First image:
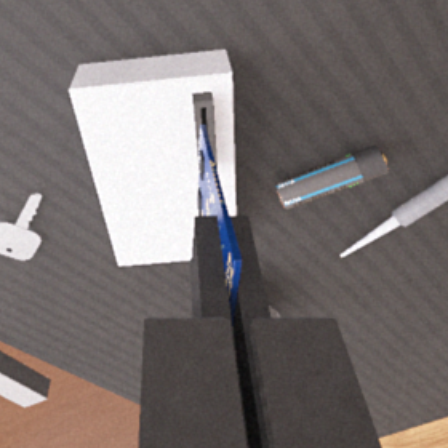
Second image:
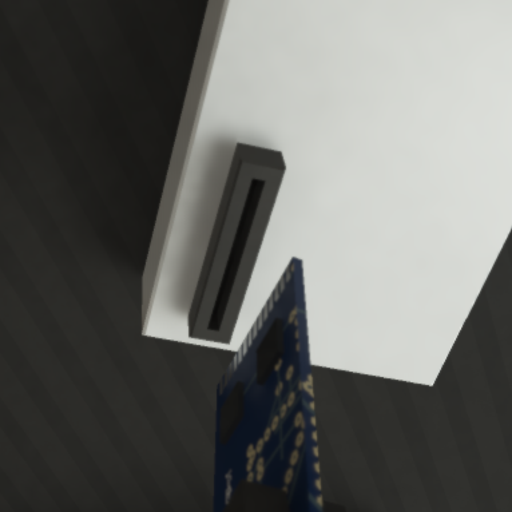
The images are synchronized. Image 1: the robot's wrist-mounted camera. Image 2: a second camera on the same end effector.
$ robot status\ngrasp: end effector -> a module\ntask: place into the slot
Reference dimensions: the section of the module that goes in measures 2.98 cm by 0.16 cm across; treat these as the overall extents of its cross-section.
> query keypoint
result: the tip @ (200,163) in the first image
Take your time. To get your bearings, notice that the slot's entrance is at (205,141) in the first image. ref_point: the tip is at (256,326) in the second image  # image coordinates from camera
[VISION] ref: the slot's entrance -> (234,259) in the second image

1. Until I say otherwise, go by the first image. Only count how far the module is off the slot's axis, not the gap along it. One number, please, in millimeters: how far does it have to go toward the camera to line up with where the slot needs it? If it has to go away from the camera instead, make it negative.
-2.6 mm
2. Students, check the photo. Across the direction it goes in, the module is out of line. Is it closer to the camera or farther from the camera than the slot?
Closer
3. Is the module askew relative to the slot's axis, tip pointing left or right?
Left
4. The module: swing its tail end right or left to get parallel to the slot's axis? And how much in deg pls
3.0° left
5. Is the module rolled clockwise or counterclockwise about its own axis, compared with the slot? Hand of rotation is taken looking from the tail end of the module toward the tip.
Clockwise
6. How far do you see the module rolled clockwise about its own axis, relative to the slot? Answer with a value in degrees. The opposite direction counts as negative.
7.7
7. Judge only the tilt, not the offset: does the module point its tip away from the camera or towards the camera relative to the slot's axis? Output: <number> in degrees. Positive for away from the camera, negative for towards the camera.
7.8
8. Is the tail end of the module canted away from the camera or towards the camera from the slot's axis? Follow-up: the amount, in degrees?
7.8° towards
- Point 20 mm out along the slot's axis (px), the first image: (210,174)
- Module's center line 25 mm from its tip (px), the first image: (208,203)
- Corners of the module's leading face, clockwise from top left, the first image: (200,124), (205,124), (200,198), (195,198)
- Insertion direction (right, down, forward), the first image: [-0.02, -0.59, 0.81]
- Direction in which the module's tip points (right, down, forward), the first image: [-0.05, -0.47, 0.88]
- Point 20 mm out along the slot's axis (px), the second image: (244,323)
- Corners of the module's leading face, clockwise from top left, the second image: (292,255), (302,258), (225,387), (217,385)
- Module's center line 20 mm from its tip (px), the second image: (258,417)
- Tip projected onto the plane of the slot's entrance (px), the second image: (247,274)
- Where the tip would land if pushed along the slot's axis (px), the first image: (197,137)
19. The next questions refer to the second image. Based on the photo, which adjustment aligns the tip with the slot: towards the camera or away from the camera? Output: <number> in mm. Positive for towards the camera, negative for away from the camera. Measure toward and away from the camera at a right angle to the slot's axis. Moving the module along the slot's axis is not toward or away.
3.5
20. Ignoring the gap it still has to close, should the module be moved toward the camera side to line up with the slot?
Yes
